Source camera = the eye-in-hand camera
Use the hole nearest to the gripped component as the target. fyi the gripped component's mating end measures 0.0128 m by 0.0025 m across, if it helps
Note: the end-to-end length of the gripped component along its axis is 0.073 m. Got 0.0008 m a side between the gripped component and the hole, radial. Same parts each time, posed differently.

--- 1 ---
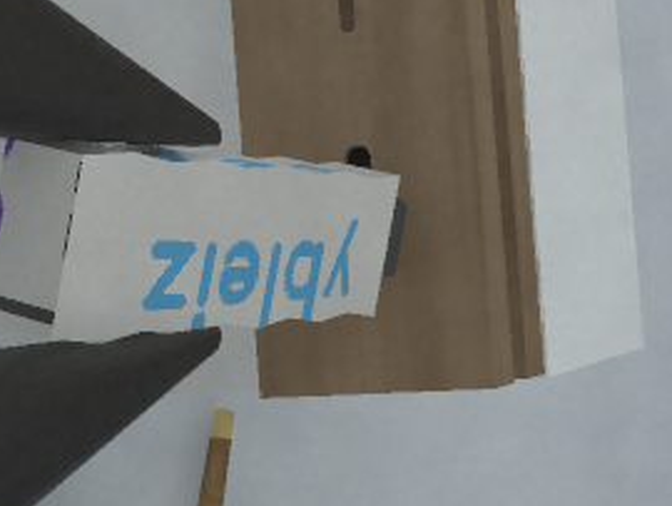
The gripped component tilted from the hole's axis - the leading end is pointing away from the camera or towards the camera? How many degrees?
0°
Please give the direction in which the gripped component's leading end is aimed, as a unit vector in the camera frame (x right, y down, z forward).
[0.35, 0.04, 0.94]

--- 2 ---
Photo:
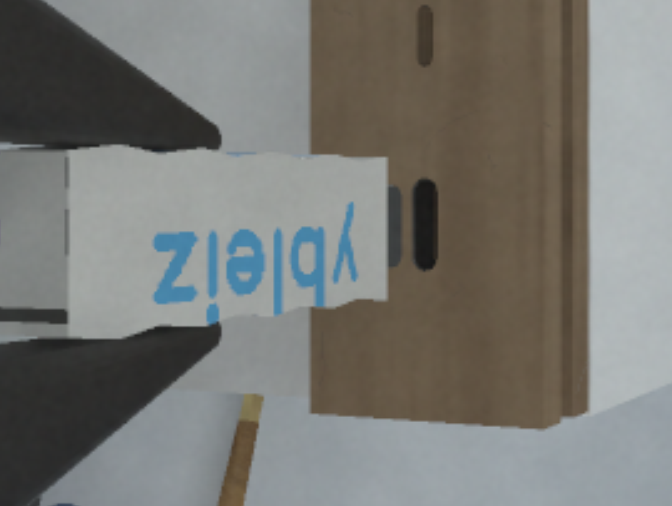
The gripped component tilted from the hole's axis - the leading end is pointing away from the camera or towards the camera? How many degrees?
0°
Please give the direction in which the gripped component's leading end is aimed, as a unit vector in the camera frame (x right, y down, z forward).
[0.35, 0.00, 0.94]
